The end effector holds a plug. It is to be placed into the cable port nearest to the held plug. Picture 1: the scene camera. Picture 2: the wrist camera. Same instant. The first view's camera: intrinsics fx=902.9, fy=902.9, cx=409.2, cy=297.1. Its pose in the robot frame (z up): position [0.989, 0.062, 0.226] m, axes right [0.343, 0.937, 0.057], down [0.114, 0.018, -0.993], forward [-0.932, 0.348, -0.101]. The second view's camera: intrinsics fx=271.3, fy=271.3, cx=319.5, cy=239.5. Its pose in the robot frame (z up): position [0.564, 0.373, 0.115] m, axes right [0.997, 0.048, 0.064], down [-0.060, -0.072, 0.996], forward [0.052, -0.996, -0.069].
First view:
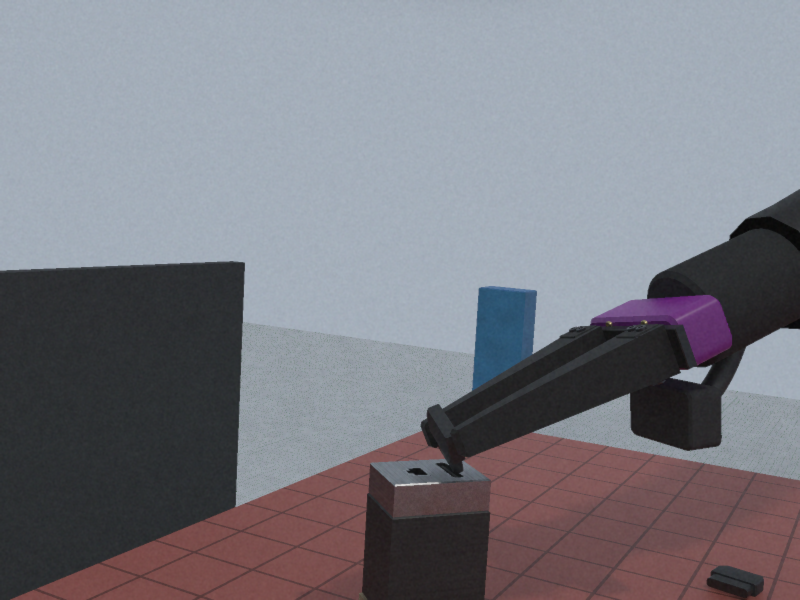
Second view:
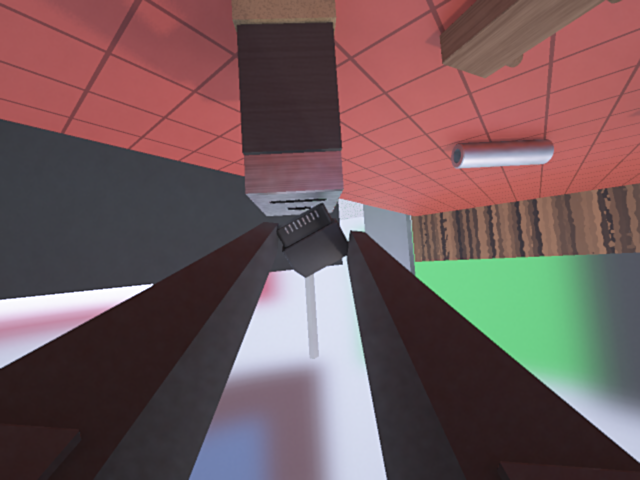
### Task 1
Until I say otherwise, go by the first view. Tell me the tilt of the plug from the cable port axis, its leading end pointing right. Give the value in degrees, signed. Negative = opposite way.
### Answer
11
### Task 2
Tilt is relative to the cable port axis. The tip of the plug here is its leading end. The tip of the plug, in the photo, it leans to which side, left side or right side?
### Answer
right
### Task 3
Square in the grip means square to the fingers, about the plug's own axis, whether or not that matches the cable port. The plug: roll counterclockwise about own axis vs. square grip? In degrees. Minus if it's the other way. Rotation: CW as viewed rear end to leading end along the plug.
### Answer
-11
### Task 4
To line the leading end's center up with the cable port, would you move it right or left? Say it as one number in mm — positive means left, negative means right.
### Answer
-0.1
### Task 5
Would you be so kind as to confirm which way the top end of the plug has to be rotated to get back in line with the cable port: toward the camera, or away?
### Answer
Away
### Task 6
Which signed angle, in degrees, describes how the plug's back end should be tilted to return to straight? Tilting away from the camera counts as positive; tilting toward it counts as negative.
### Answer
+34°
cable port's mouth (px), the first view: (449, 469)
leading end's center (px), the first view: (449, 456)
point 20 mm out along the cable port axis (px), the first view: (451, 432)
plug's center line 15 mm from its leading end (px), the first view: (445, 437)
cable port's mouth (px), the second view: (298, 200)
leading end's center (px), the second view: (298, 216)
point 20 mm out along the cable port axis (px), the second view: (300, 244)
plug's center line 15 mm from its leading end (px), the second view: (313, 242)
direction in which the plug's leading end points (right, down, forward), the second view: [-0.46, -0.82, -0.35]
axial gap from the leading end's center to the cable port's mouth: 7.2 mm
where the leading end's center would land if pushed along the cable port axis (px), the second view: (297, 201)
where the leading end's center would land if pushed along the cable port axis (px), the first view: (449, 469)
